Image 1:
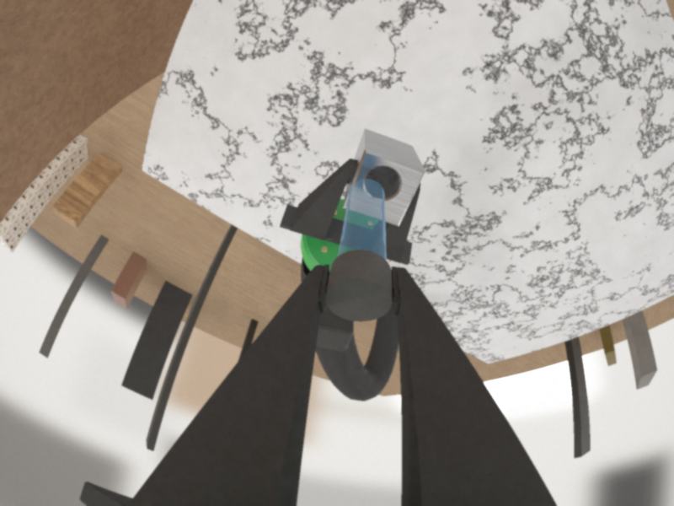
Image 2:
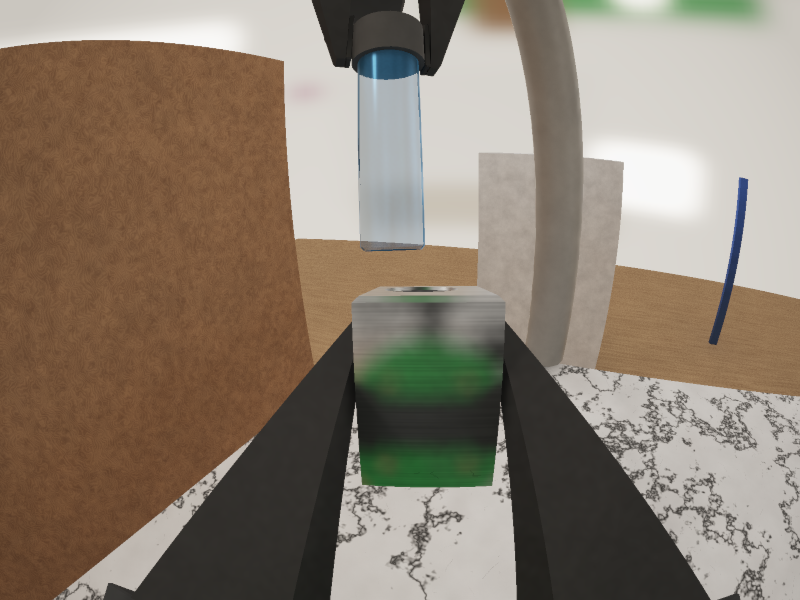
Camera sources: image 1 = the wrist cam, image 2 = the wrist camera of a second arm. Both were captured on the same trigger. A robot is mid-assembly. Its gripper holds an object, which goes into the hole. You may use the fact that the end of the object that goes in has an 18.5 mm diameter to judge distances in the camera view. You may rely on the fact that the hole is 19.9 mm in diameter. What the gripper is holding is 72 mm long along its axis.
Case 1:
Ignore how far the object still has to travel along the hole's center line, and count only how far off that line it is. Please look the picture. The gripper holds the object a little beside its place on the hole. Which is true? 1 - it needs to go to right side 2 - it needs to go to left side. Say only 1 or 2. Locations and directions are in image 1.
1

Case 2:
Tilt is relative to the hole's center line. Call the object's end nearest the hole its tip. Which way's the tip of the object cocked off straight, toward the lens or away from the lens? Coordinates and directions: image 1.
Toward

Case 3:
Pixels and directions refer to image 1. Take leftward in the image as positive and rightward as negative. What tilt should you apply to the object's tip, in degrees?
2°
